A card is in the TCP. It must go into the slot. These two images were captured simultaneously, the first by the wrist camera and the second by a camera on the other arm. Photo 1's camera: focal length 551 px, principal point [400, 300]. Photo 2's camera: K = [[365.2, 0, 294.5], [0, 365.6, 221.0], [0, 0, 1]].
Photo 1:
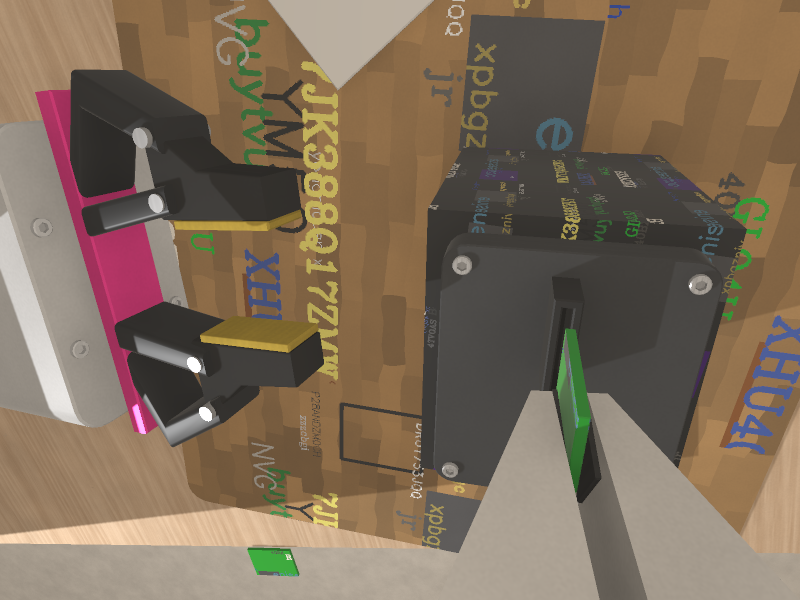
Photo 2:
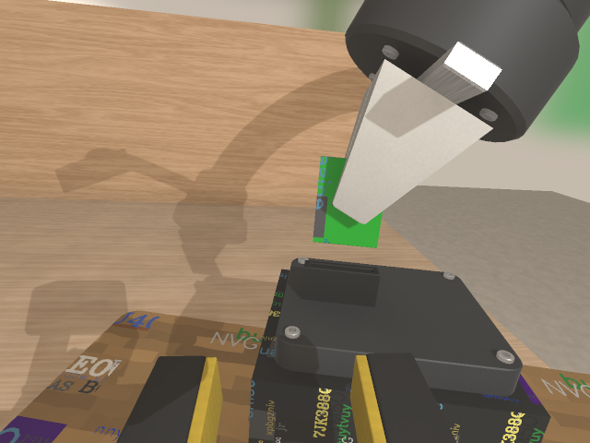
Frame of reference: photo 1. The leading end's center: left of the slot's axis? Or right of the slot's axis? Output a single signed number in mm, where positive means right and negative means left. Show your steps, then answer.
Leading end at [563, 375], slot at [561, 354]
Gap along the axis ≈ 9.6 mm
Pushed straight in, it lands at [560, 354]
Its miss has a component of 0.6 px left
Scale that way ≈ 4.3 px/mm
Offset = 0.6 / 4.3 = 0.1 mm
Answer: -0.1
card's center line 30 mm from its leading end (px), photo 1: [573, 465]
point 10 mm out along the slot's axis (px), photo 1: [563, 376]
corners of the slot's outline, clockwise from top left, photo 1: [562, 308], [573, 309], [559, 396], [550, 395]
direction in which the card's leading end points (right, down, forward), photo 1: [0.20, -0.41, 0.89]
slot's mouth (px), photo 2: [341, 267]
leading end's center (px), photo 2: [344, 244]
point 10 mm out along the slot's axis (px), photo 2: [344, 243]
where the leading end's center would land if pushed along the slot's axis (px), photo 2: [341, 267]
